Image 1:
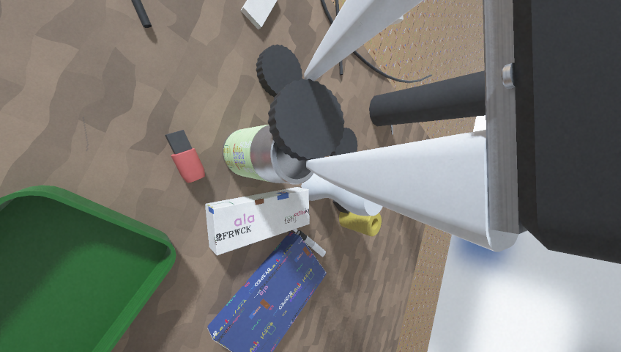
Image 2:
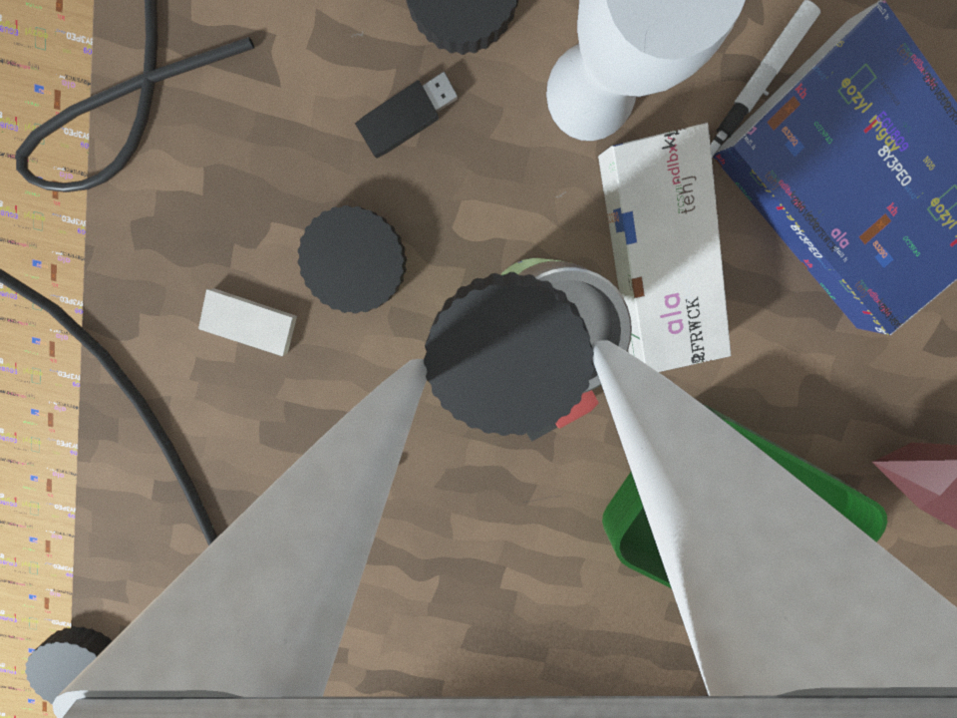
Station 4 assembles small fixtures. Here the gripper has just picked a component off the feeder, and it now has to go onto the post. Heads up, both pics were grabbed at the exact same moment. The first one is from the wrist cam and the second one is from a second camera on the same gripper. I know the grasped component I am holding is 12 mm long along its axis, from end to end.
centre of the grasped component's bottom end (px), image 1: [304, 123]
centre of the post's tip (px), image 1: [298, 154]
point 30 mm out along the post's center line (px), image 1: [327, 154]
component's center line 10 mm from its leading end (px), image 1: [311, 120]
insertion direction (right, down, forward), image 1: [-0.66, -0.09, 0.75]
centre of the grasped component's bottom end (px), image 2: [507, 349]
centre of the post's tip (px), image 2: [567, 334]
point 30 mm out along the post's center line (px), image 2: [588, 354]
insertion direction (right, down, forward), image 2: [-0.01, -0.24, 0.97]
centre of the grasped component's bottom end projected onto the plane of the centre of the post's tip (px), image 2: [506, 345]
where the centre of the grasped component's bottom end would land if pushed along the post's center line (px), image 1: [298, 124]

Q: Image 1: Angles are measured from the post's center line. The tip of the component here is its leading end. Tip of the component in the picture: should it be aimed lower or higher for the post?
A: higher

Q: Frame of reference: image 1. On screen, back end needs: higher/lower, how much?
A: Lower, 8°

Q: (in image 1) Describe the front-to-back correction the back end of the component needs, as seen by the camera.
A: Leaning away from the camera

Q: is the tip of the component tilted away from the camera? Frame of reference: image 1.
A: yes
